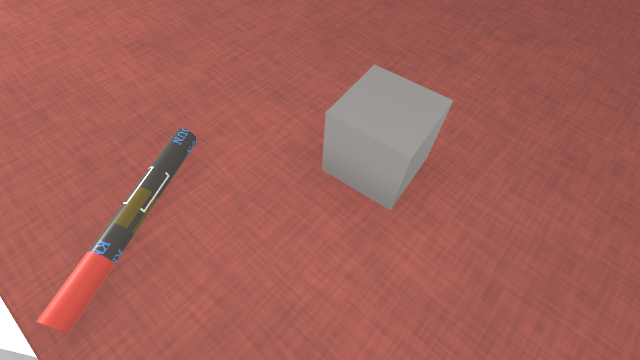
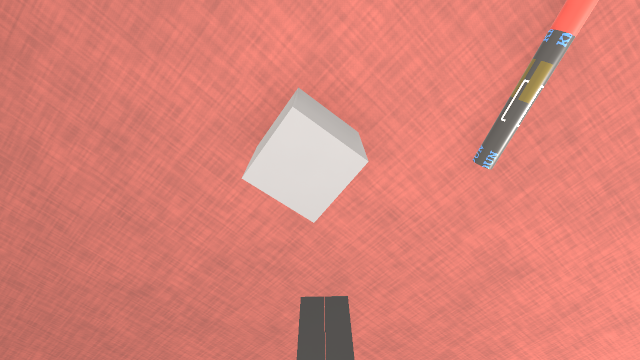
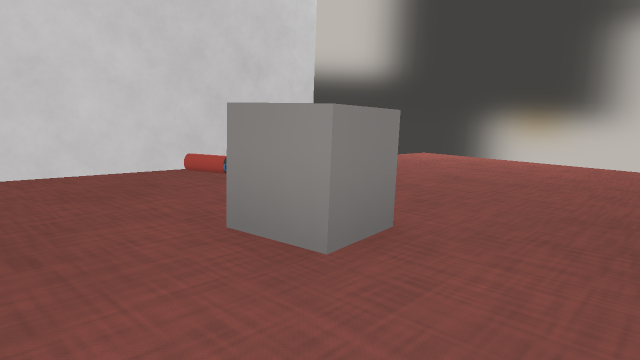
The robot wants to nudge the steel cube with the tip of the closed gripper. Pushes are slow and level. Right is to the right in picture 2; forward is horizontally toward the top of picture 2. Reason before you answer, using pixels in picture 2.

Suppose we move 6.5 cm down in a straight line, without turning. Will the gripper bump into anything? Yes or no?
Path of the gripper's tip: [324, 313] to [322, 222]
Height above the table: 14.9 cm to 8.4 cm
Nothing is in the way.
Answer: No
